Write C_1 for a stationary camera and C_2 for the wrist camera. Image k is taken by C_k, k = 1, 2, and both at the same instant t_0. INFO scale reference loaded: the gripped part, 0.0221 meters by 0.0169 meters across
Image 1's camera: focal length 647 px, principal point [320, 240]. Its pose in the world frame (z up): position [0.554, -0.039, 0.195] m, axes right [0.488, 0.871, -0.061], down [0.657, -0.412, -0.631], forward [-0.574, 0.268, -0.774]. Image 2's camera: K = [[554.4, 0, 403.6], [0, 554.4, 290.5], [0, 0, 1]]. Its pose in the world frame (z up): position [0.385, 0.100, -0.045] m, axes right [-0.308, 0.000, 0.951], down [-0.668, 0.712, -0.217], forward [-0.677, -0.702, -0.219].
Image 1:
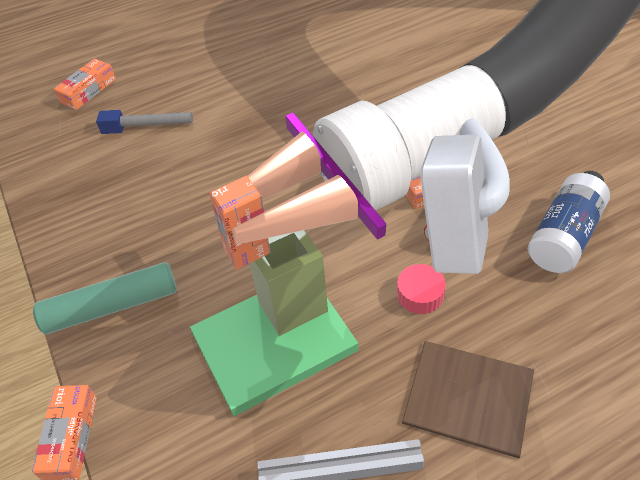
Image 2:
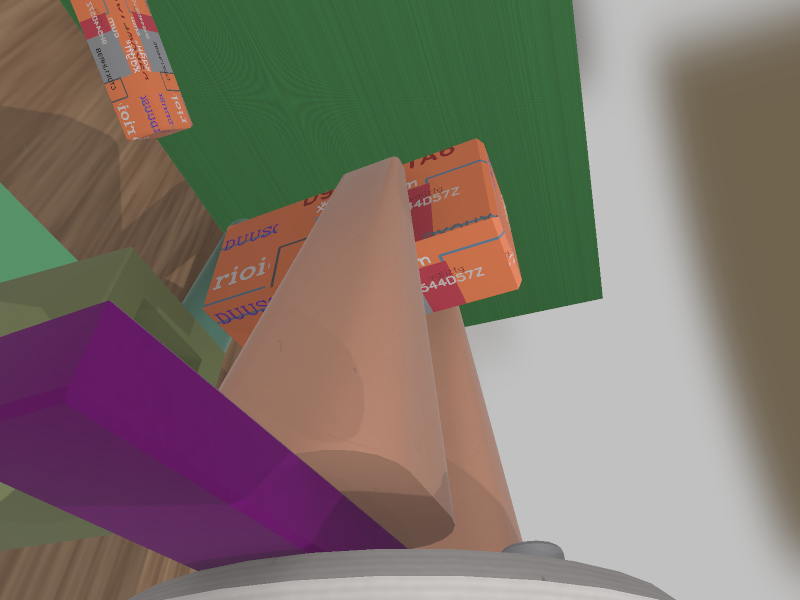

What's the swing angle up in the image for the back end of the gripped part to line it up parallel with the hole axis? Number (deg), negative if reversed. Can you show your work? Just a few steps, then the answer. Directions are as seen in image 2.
Tip at [238, 294]
50 mm back along its center line: [478, 218]
If it were straight, that would be at [483, 234]
The difference has a component of 16.0 px up in the image
At about 5.62 px/mm, that's 16.0 / 5.62 = 2.8 mm
Its back end leans asin(2.8 / 50) = 3° that way, so its tip points down in the image
Answer: -3

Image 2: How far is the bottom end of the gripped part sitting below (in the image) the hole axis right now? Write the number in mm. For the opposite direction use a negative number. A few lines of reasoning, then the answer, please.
Tip at [238, 294], hole at [154, 382]
Gap along the axis ≈ 9.5 mm
Pushed straight in, it lands at [196, 304]
Its miss has a component of 66.1 px up in the image
Scale that way ≈ 5.31 px/mm
Offset = 66.1 / 5.31 = 12.4 mm
Answer: -12.4

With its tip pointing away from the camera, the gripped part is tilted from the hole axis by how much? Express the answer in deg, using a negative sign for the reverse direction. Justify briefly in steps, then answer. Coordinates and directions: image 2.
If it were straight, the gripped part would be seen about 61° from end-on
It's seen about 58° from end-on
Its back end leans 61 - 58 = 3° towards the camera, so its tip points away from the camera
Answer: 3

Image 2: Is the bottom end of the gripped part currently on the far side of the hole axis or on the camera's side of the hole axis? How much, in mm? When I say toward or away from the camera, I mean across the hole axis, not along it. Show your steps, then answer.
Image 2: tip at [238, 294], hole at [154, 382]
Image 1: tip at [247, 252], hole at [283, 250]
Let g be the gap along the axis, d the offset away from image 2's camera, and s the offset downward in image 2
s ≈ -12.4 mm
In image 2 it looks 17.7 mm out along the axis: 0.79 g + 0.61 d + 0.05 s = 17.7
In image 1 it looks -21.1 mm across the axis (right is positive): -0.91 d + 0.41 s = -21.1
Solving: g = 9.6 mm, d = 17.6 mm
Answer: 17.6 mm to the far side

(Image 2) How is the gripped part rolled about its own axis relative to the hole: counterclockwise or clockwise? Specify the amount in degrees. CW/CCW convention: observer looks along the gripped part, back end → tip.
2° counterclockwise

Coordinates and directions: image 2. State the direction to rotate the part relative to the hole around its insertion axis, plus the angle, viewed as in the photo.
clockwise, 2°
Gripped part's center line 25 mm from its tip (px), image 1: [242, 226]
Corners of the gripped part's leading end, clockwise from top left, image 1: [226, 250], [256, 235], [268, 253], [237, 268]
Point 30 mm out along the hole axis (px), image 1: [278, 217]
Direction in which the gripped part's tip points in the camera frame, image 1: [0.03, 0.58, 0.82]
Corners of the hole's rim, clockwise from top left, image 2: [143, 297], [202, 359], [165, 471], [89, 413]
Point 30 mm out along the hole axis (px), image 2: [313, 348]
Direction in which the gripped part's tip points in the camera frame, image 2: [-0.92, 0.27, 0.27]
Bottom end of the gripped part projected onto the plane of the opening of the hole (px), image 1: [249, 261]

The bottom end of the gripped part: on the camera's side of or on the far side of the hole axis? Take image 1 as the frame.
Camera's side

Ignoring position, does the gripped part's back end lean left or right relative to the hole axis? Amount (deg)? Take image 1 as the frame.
1° right
